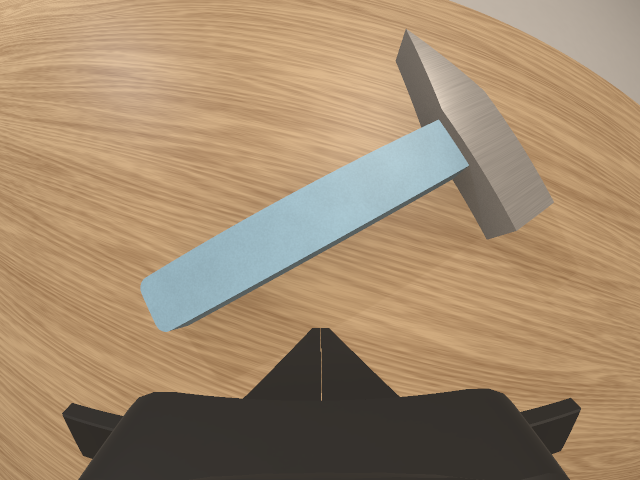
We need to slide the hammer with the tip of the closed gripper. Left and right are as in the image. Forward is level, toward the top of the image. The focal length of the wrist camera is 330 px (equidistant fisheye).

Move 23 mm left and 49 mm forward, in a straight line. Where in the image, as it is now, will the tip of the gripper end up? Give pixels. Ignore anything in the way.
(265, 210)

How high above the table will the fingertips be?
14 mm

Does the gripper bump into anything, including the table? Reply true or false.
true
